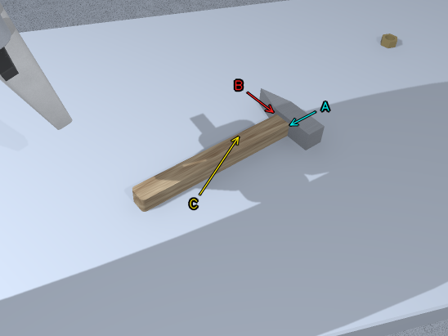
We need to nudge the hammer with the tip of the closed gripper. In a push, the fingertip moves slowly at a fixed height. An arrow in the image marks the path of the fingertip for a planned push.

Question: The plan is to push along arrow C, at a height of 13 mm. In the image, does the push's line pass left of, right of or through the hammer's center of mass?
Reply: Left of it

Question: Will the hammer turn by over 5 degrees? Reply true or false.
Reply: true
